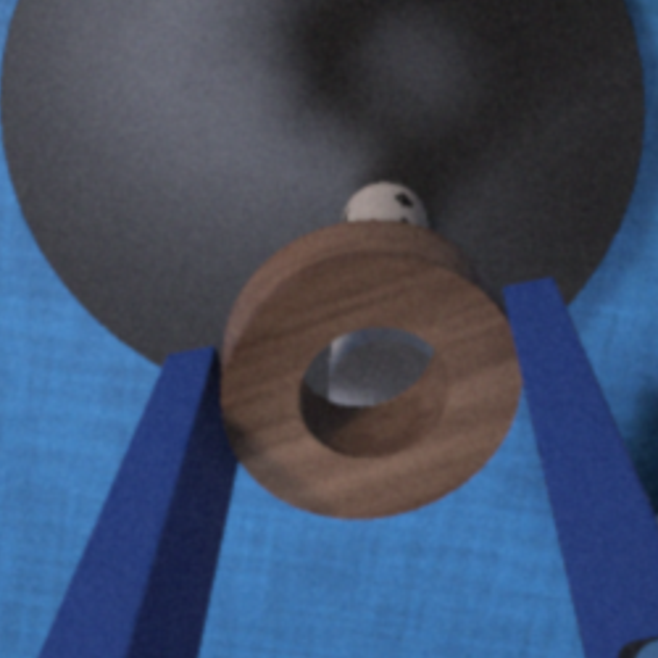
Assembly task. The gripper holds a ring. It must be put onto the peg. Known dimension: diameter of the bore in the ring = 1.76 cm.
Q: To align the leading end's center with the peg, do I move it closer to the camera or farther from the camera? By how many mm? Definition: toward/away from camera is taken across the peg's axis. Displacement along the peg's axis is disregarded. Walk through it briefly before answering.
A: Leading end at [365, 345], peg at [385, 391]
Gap along the axis ≈ 10.3 mm
Pushed straight on, it lands at [366, 302]
Its miss has a component of 89.1 px closer to the camera
Scale that way ≈ 6.62 px/mm
Offset = 89.1 / 6.62 = 13.5 mm
Answer: 13.5 mm farther
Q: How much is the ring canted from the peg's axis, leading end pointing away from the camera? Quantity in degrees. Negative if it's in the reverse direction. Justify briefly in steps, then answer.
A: Leading end at [365, 345]
10 mm back along its center line: [375, 397]
If it were straight, that would be at [363, 394]
The difference has a component of 3.5 px farther from the camera
At about 7.74 px/mm, that's 3.5 / 7.74 = 0.5 mm
Its rear end leans asin(0.5 / 10) = 3° that way, so its leading end points closer to the camera
Answer: -3
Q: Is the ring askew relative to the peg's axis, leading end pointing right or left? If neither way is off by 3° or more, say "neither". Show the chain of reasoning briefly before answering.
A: Leading end at [365, 345]
10 mm back along its center line: [375, 397]
If it were straight, that would be at [363, 394]
The difference has a component of 11.6 px right
At about 8.72 px/mm, that's 11.6 / 8.72 = 1.3 mm
Its rear end leans asin(1.3 / 10) = 7° that way, so its leading end points left
Answer: Left
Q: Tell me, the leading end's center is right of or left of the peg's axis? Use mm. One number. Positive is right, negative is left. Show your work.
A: Leading end at [365, 345], peg at [385, 391]
Gap along the axis ≈ 10.3 mm
Pushed straight on, it lands at [366, 302]
Its miss has a component of 20.4 px left
Scale that way ≈ 7.37 px/mm
Offset = 20.4 / 7.37 = 2.8 mm
Answer: -2.8
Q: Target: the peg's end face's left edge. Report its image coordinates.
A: [328, 390]
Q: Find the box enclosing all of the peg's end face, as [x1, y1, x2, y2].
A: [328, 340, 442, 441]
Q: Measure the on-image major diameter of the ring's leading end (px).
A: 282
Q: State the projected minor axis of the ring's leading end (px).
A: 240
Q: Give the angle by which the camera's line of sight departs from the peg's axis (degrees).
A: 34
